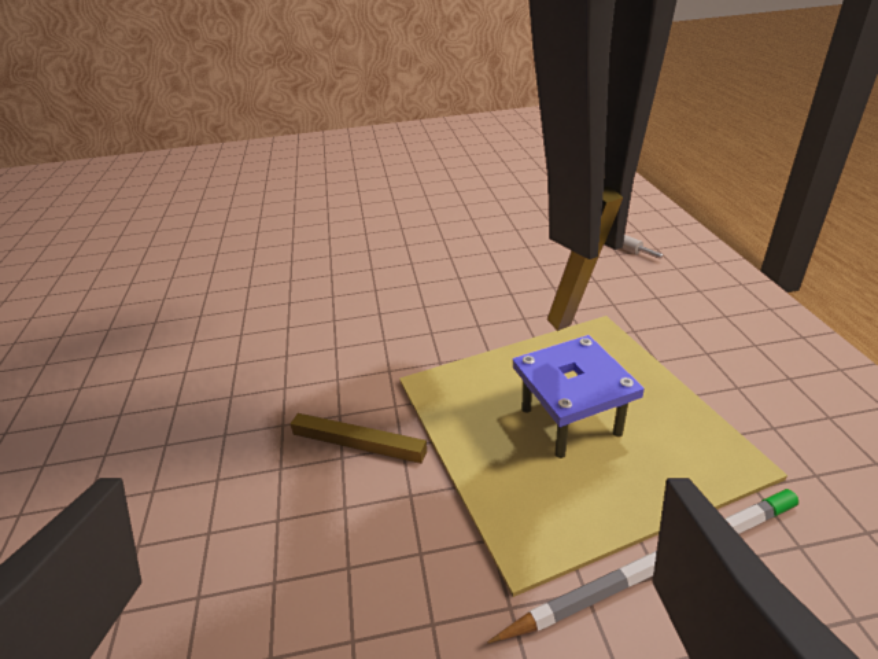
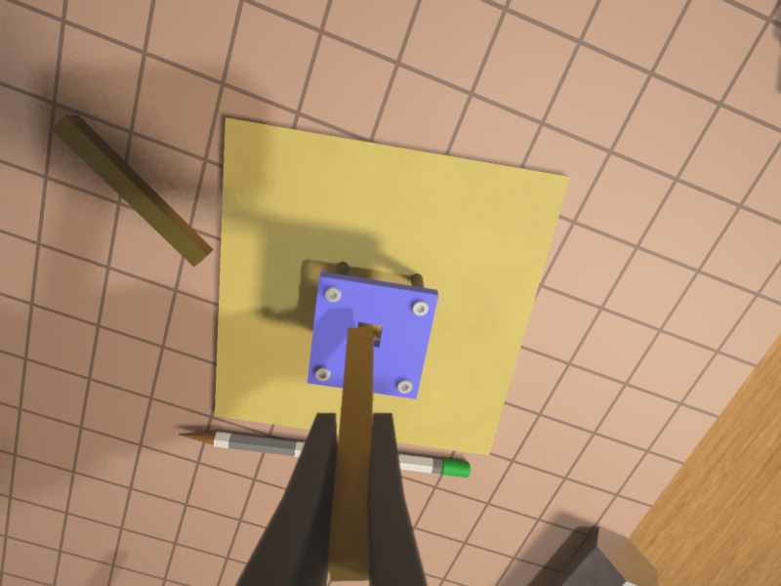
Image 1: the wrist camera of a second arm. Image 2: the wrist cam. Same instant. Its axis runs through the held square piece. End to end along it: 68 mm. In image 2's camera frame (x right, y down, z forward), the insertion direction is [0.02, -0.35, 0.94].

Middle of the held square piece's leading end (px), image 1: (558, 322)
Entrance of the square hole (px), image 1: (571, 370)
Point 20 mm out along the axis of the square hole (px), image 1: (574, 335)
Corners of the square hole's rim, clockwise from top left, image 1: (557, 367), (574, 361), (585, 373), (568, 379)
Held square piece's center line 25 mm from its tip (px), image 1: (574, 281)
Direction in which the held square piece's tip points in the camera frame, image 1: [-0.10, 0.66, 0.74]
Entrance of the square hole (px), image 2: (368, 334)
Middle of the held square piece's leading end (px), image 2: (361, 337)
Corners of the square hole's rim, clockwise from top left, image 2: (358, 321), (382, 325), (379, 347), (354, 343)
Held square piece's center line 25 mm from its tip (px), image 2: (358, 398)
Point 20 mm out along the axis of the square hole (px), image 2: (365, 361)
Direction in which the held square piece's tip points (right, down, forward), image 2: [-0.02, -0.58, 0.81]
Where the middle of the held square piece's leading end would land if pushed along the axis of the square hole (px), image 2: (365, 310)
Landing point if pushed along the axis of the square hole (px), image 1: (555, 360)
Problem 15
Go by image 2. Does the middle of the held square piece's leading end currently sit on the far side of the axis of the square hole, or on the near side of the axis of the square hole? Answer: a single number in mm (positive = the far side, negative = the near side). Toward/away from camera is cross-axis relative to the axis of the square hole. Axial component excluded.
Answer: -9.3
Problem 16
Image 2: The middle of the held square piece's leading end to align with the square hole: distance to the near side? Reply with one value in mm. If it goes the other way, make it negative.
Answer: -9.3
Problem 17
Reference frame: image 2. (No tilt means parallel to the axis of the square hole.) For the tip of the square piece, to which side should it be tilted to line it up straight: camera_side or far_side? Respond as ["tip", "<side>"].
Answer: ["tip", "far_side"]
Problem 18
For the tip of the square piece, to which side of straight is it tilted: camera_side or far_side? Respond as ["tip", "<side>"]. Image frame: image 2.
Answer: ["tip", "camera_side"]
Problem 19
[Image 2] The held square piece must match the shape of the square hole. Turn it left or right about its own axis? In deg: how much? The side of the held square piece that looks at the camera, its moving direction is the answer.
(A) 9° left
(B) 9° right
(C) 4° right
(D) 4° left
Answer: B
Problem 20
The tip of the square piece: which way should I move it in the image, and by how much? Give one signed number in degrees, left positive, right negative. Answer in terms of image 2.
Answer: -4°
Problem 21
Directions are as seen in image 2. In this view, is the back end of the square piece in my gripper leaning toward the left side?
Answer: No
